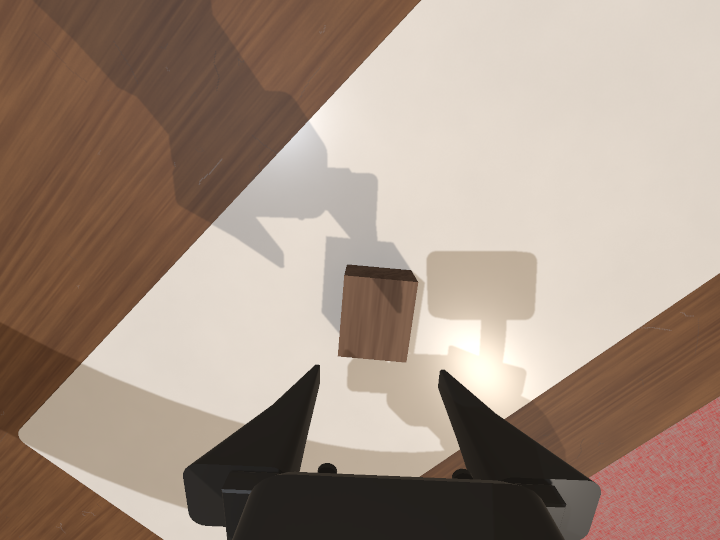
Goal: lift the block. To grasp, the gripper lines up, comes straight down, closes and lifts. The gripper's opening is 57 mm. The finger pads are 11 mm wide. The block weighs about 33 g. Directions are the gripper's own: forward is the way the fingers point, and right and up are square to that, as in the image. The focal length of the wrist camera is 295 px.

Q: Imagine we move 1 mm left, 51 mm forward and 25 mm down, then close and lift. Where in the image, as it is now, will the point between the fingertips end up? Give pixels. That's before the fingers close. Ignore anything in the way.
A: (371, 363)

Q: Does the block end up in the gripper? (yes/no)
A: no

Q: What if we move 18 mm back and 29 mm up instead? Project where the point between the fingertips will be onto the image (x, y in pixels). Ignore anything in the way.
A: (385, 340)

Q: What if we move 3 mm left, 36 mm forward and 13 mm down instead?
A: (370, 358)
